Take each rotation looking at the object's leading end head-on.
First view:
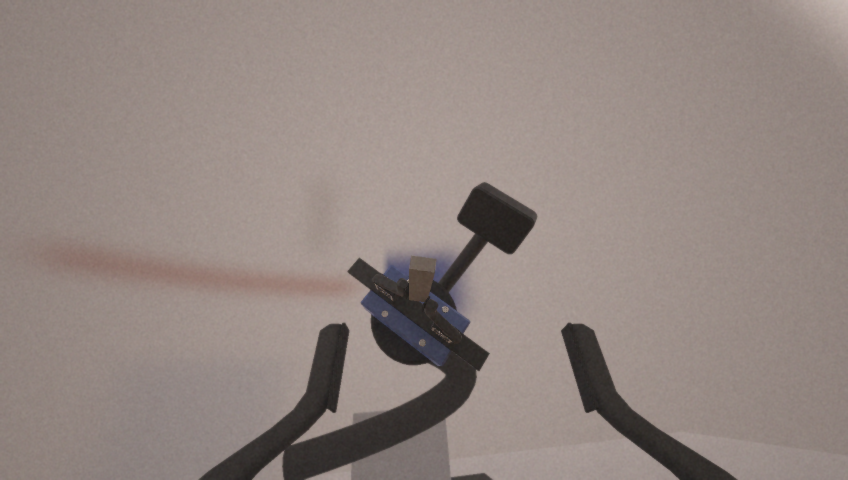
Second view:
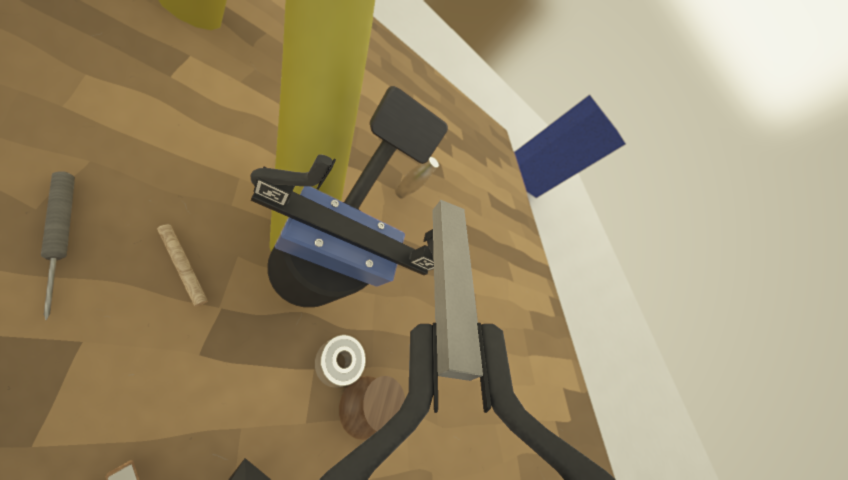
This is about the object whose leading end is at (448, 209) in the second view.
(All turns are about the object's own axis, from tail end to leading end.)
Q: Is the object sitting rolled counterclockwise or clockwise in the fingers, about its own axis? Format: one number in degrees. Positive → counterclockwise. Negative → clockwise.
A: 28
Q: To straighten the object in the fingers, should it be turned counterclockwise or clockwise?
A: Clockwise
